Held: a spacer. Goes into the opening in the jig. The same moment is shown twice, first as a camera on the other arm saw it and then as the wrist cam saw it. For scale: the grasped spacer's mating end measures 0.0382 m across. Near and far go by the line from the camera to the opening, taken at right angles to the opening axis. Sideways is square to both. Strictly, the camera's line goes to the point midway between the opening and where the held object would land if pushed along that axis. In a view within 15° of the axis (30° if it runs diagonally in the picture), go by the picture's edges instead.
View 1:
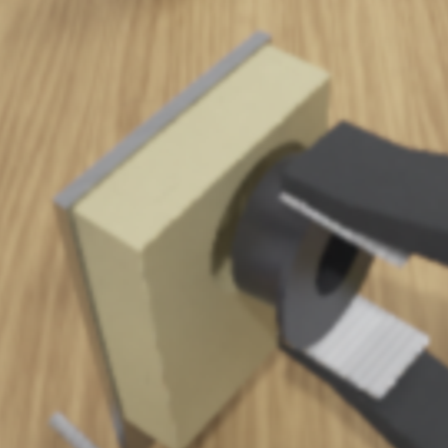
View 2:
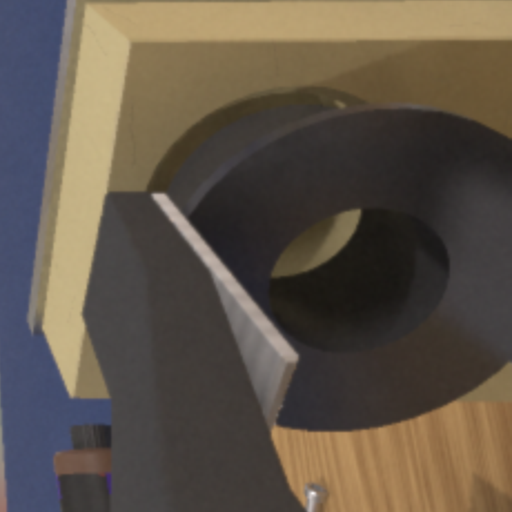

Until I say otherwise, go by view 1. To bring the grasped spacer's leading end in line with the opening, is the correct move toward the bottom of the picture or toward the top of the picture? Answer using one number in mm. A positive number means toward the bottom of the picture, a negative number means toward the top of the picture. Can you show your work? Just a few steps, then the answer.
Leading end at (274,224), opening at (263,218)
Gap along the axis ≈ 3.4 mm
Pushed straight in, it lands at (263,218)
Its miss has a component of 0.2 px toward the top of the picture
Scale that way ≈ 3.97 px/mm
Offset = 0.2 / 3.97 = 0.1 mm
Final answer: +0.1

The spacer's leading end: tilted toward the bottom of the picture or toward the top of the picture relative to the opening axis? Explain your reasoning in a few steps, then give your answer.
Leading end at (274,224)
10 mm back along its center line: (308,239)
If it were straight, that would be at (307,241)
The difference has a component of 3.1 px toward the top of the picture
At about 4.06 px/mm, that's 3.1 / 4.06 = 0.8 mm
Its back end leans asin(0.8 / 10) = 5° that way, so its leading end points toward the bottom of the picture
Final answer: Down
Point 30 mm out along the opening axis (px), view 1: (363,272)
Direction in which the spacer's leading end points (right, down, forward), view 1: [-0.87, -0.33, 0.37]
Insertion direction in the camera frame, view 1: [-0.84, -0.40, 0.37]
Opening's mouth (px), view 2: (272,203)
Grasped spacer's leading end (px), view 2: (283,214)
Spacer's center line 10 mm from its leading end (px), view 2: (319,247)
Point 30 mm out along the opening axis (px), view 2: (400,325)
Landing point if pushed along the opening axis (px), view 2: (272,203)

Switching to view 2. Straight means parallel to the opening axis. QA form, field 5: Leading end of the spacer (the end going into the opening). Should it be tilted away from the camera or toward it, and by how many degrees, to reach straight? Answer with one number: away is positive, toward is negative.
-4°

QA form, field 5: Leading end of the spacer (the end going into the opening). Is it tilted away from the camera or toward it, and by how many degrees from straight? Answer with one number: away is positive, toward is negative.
4°
